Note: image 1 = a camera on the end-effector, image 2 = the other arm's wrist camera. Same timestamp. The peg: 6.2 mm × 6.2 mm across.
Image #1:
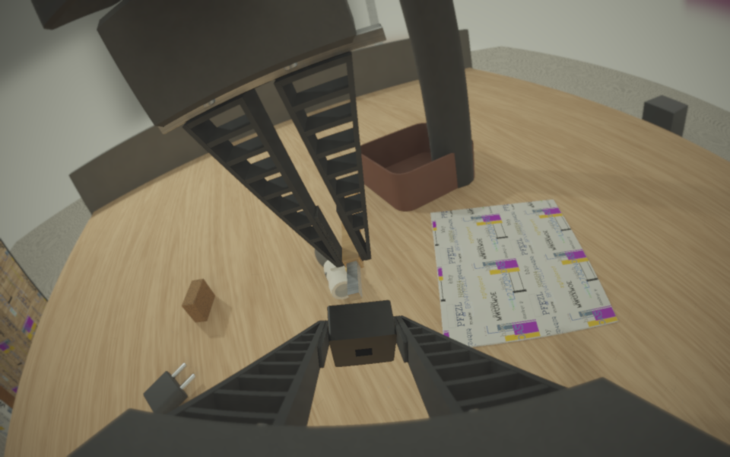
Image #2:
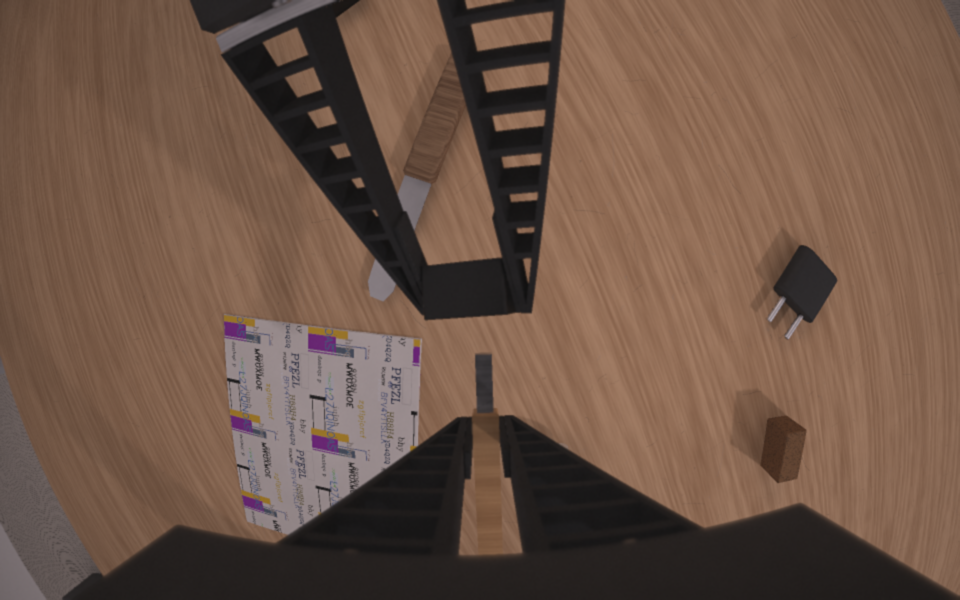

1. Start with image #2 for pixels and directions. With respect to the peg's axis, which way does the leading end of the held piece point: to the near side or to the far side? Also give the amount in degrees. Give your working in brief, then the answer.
If it were straight, the held piece would be seen about 89° from end-on
It's seen about 88° from end-on
Its rear end leans 89 - 88 = 1° to the near side, so its leading end points to the far side
=> far side, 1°
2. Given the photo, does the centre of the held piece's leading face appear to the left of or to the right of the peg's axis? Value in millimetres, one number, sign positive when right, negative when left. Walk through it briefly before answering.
Leading end at (477, 315), peg at (483, 353)
Gap along the axis ≈ 14.1 mm
Pushed straight on, it lands at (478, 353)
Its miss has a component of 4.9 px left
Scale that way ≈ 2.7 px/mm
Offset = 4.9 / 2.7 = 1.8 mm
=> -1.8
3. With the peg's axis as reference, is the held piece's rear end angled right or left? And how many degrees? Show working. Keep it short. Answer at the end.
Leading end at (477, 315)
10 mm back along its center line: (475, 288)
If it were straight, that would be at (476, 288)
The difference has a component of 1.2 px left
At about 2.71 px/mm, that's 1.2 / 2.71 = 0.4 mm
Its rear end leans asin(0.4 / 10) = 2° that way, so its leading end points right
=> left, 2°
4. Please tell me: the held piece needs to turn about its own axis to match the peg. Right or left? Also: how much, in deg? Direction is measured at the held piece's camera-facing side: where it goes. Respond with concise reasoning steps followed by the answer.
Across its leading end, its midline runs from (439, 318) to (517, 312)
Matched to the peg, that would run from (436, 318) to (517, 312)
So it's rolled about 17° left
=> right, 17°
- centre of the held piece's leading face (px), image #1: (359, 318)
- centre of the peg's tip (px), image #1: (355, 296)
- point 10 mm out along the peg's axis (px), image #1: (356, 312)
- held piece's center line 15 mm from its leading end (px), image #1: (363, 345)
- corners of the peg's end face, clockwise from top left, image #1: (347, 295), (358, 292), (362, 298), (351, 301)
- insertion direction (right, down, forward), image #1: [-0.08, -0.70, 0.71]
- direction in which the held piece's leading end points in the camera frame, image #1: [-0.12, -0.68, 0.72]
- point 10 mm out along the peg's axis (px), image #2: (482, 326)
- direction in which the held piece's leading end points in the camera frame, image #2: [0.08, 1.00, -0.01]
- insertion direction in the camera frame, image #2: [0.03, 1.00, -0.01]
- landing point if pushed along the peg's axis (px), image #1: (358, 296)
